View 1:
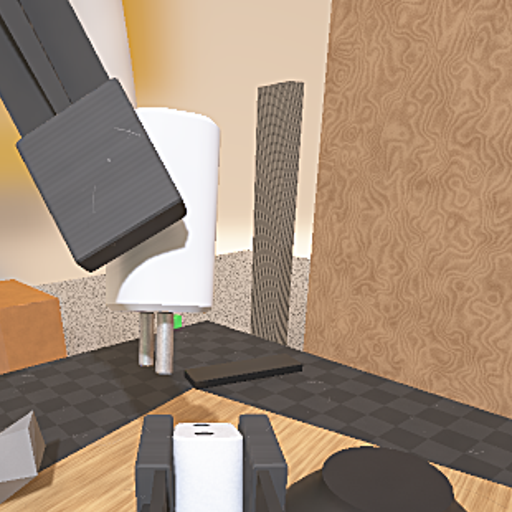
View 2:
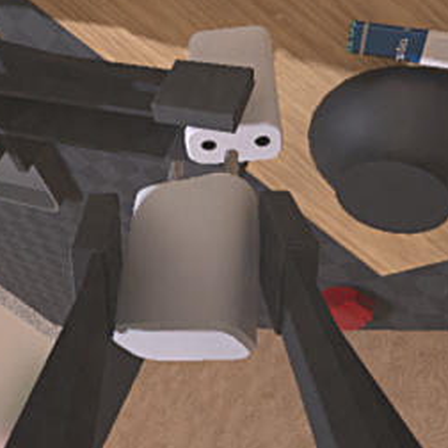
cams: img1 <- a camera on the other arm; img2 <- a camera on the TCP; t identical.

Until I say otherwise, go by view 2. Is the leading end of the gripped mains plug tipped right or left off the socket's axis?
right
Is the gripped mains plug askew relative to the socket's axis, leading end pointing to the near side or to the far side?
near side
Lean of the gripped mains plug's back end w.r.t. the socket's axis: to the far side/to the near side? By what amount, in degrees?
3° to the far side
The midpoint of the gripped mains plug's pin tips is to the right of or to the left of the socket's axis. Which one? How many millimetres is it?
10.6 mm left
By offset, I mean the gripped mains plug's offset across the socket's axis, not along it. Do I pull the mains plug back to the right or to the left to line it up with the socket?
right
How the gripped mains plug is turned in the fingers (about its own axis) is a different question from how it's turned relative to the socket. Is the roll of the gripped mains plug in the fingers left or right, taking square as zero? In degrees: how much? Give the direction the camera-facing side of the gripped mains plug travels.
28° left
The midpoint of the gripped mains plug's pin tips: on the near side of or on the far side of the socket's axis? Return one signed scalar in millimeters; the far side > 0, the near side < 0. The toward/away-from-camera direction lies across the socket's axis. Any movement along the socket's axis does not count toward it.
-12.8
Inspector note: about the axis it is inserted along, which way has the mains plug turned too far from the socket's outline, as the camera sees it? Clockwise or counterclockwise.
counterclockwise
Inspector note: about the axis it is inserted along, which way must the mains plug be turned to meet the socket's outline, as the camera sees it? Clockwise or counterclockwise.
clockwise
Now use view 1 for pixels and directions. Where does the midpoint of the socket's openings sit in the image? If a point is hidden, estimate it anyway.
[202, 429]
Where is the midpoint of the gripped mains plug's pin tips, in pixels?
[154, 369]
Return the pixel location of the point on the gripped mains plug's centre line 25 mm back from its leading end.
[156, 275]
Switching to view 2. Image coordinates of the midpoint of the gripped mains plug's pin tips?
[203, 158]
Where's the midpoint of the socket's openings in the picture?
[235, 143]
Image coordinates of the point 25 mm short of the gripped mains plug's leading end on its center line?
[195, 226]
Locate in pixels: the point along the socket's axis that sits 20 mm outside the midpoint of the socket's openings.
[237, 187]
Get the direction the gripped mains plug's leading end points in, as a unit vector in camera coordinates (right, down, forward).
[0.13, -0.80, 0.58]
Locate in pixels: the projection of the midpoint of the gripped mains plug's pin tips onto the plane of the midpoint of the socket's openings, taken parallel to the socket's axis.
[204, 118]
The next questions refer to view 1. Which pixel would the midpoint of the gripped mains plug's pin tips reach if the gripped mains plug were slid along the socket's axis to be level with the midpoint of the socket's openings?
[155, 434]
